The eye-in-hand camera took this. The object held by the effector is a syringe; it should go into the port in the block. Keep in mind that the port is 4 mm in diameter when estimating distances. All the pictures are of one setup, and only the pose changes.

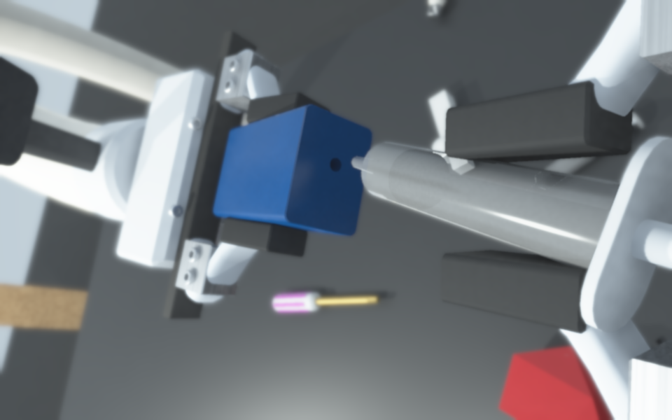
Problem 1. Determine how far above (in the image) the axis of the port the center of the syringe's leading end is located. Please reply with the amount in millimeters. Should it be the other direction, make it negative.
0

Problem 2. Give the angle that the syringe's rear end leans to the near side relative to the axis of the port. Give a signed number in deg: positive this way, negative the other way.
6

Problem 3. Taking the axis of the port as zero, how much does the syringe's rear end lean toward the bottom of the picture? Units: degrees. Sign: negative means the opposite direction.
12
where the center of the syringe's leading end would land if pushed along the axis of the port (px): (332, 164)

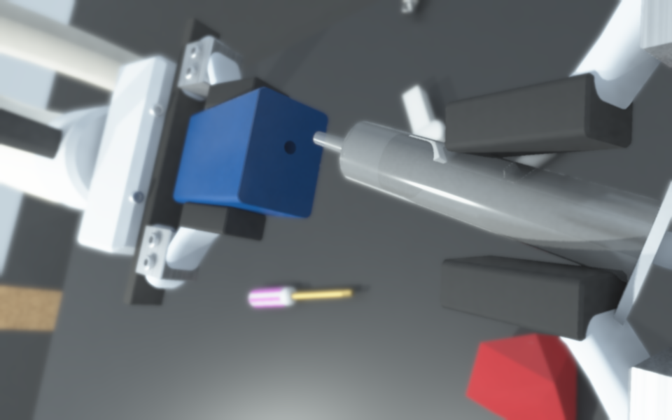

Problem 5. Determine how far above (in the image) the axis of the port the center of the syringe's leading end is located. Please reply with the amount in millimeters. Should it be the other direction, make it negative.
1

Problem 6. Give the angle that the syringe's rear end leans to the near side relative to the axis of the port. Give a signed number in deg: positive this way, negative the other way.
-12

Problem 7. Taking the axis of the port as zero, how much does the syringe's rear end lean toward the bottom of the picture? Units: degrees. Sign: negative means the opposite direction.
21
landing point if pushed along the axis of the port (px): (269, 146)

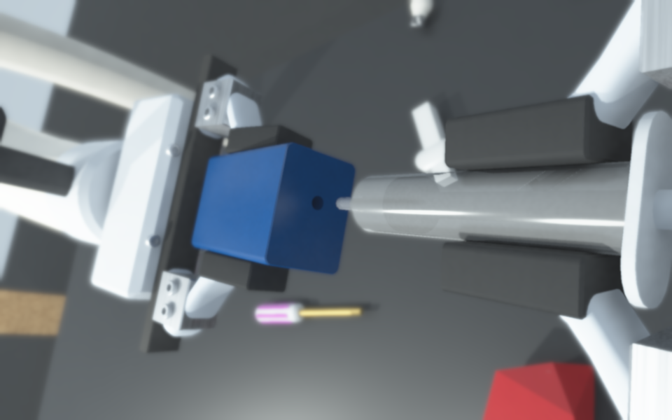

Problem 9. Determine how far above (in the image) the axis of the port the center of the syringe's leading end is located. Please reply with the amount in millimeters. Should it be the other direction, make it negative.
0

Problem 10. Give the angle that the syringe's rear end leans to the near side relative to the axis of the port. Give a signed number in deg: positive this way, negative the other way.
0

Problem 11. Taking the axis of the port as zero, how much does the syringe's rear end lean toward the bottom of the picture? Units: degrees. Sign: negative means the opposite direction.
0
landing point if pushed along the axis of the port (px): (317, 203)
